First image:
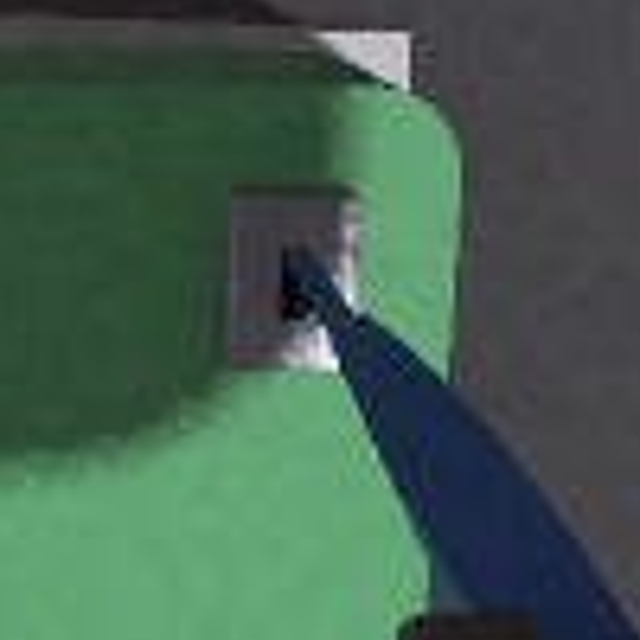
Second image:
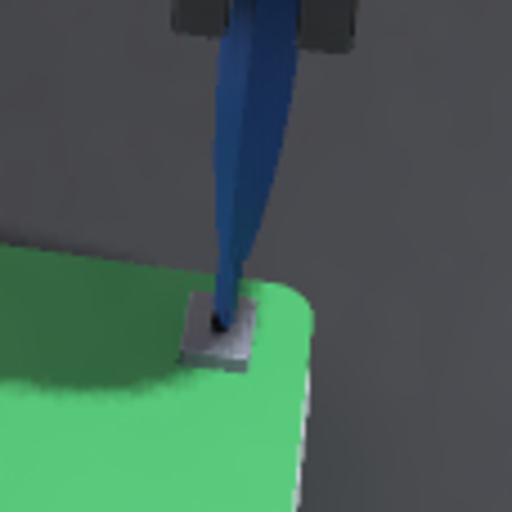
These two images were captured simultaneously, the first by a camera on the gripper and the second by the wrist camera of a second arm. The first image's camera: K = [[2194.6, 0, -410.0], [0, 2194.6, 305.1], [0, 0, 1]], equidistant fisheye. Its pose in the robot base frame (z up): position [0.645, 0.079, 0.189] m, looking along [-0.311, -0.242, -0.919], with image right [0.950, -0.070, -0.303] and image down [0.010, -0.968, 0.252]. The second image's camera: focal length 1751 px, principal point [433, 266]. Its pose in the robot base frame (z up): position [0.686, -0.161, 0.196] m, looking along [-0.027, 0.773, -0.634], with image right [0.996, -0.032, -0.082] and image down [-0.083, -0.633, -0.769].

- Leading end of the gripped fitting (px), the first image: [306, 272]
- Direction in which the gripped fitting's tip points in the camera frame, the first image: [0.05, -0.37, 0.93]
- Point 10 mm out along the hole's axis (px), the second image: [226, 272]
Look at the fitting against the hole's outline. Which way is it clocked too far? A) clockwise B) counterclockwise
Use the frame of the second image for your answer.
B
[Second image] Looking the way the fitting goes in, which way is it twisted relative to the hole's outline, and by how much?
Counterclockwise, 28°
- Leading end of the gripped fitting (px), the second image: [224, 315]
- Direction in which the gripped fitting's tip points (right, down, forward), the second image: [-0.17, 0.68, 0.72]
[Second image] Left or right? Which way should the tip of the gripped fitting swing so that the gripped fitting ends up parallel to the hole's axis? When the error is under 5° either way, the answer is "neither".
neither
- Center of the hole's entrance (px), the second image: [220, 322]
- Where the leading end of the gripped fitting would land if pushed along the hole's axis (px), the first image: [304, 270]
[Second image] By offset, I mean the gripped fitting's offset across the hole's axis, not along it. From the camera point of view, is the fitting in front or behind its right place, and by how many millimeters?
Behind, 1.1 mm
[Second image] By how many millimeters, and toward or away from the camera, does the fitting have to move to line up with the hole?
1.1 mm toward the camera.
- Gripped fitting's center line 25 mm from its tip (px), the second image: [239, 198]
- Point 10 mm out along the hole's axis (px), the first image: [332, 320]
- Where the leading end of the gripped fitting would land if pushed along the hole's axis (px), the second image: [224, 318]
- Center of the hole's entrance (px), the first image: [297, 285]
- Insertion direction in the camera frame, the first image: [0.05, -0.26, 0.96]
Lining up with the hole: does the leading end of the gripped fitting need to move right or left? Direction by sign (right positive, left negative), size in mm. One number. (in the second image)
-0.6
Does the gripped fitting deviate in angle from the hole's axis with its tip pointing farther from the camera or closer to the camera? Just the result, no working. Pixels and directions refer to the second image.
Farther
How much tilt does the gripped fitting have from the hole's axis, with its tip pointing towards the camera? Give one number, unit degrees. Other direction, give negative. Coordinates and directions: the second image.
-7
